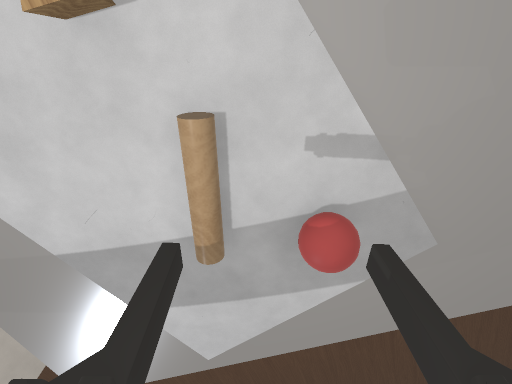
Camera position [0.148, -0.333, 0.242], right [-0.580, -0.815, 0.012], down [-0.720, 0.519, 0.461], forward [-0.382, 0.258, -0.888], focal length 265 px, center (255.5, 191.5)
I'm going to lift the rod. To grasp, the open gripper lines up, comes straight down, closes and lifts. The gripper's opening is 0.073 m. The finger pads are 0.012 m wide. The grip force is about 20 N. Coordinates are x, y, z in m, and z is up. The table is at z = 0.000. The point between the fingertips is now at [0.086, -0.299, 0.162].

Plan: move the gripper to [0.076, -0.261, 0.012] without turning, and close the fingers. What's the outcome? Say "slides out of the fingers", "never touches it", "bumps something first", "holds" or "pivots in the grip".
bumps something first

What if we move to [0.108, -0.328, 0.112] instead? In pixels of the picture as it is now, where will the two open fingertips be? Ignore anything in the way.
[217, 133] and [363, 136]

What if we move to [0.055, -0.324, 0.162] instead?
[278, 275] and [454, 276]

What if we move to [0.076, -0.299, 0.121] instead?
[212, 215] and [346, 216]

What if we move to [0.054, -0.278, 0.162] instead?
[195, 322] and [354, 322]
